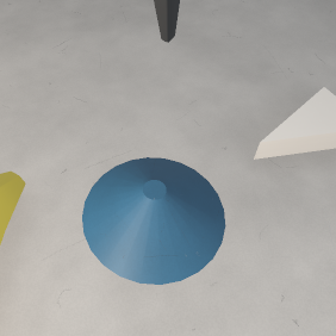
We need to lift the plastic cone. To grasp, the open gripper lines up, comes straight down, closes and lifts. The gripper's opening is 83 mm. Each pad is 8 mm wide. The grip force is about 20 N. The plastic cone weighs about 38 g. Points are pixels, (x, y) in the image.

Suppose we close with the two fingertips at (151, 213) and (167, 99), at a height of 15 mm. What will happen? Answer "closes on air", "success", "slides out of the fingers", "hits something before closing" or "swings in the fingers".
hits something before closing
